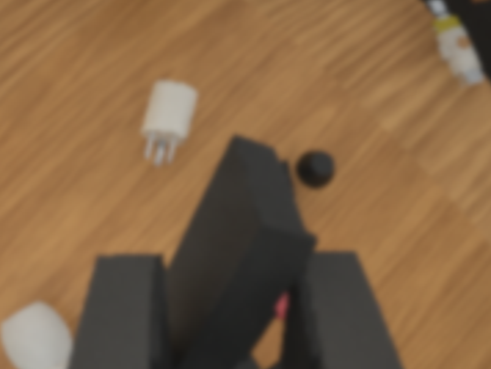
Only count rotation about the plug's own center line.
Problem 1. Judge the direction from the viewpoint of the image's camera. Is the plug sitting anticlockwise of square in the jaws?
no
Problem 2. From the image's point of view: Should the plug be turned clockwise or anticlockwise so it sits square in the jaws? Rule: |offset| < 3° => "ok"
anticlockwise
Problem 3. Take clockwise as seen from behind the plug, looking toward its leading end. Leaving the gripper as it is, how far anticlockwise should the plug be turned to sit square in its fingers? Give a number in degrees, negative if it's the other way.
24
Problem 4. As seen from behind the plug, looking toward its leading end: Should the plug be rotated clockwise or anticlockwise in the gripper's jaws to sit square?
anticlockwise
